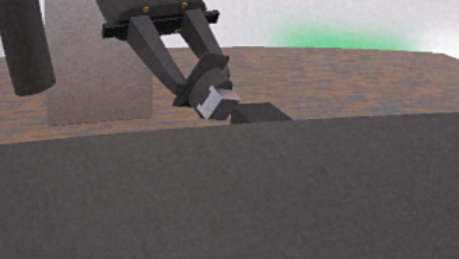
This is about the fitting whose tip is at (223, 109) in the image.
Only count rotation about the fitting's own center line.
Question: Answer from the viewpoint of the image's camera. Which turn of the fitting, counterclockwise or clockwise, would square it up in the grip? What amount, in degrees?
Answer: Counterclockwise, 22 deg
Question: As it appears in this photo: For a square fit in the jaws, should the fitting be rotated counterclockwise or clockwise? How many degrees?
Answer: Counterclockwise, 22 deg
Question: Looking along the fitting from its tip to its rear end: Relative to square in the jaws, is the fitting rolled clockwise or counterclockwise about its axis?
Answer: Clockwise
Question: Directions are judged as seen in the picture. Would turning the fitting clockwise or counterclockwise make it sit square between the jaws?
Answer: Counterclockwise
